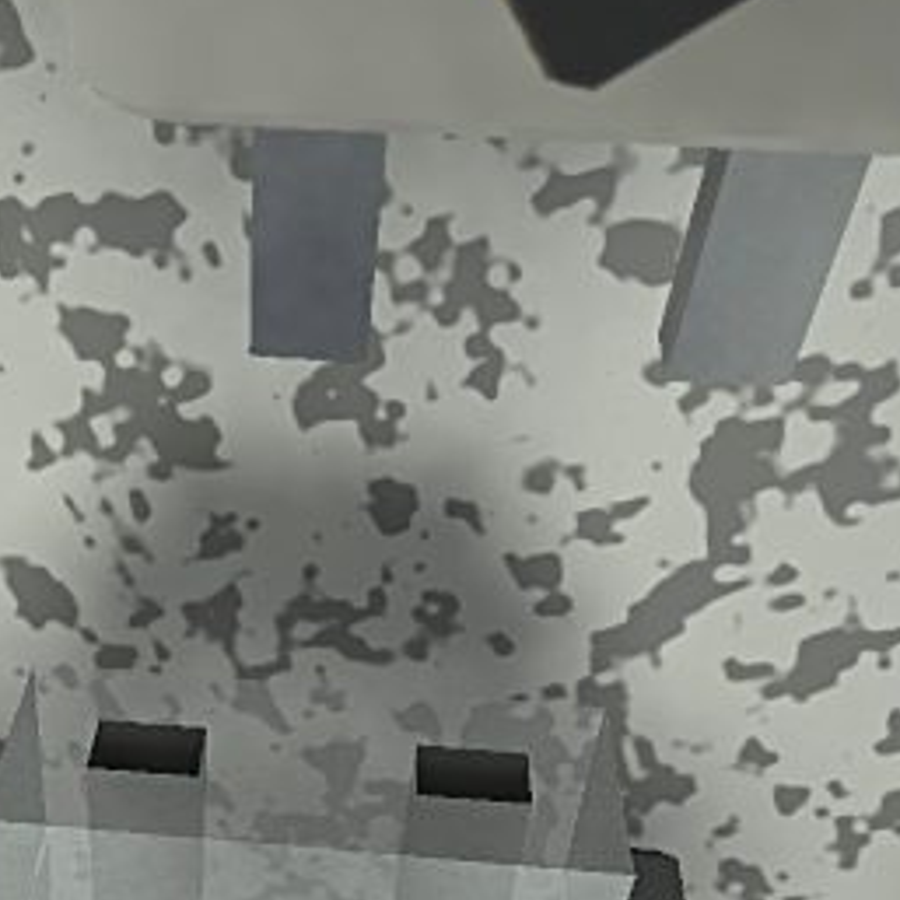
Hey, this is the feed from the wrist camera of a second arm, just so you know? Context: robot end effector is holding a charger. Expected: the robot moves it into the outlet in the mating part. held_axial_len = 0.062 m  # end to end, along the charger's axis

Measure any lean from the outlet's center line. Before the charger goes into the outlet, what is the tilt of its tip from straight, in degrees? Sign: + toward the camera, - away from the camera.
-10°

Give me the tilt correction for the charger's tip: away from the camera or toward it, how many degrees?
Toward the camera, 10°

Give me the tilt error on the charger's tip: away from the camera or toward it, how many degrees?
Away from the camera, 10°

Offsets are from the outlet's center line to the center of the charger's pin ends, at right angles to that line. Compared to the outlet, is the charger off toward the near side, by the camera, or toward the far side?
Toward the far side, 2 mm.

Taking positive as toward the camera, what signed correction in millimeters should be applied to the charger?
+2 mm

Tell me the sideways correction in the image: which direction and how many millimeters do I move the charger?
Left, 9 mm

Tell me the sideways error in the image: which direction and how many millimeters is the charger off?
Right, 9 mm

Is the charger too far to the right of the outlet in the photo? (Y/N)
Y
